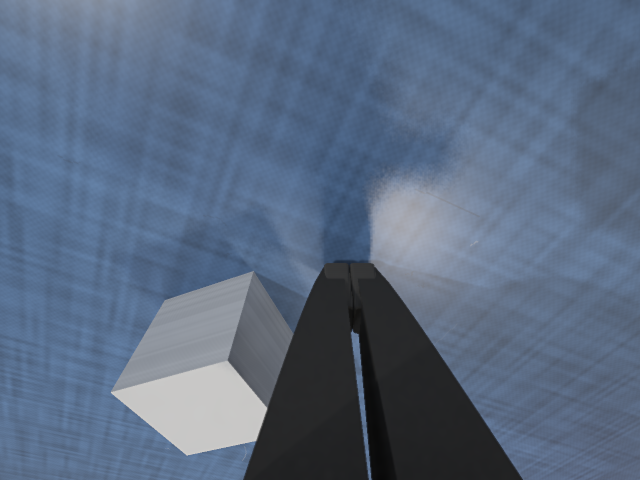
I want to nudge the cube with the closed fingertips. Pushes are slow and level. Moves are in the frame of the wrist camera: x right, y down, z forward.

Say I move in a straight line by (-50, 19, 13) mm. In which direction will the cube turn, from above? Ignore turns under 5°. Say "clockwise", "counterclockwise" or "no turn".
counterclockwise
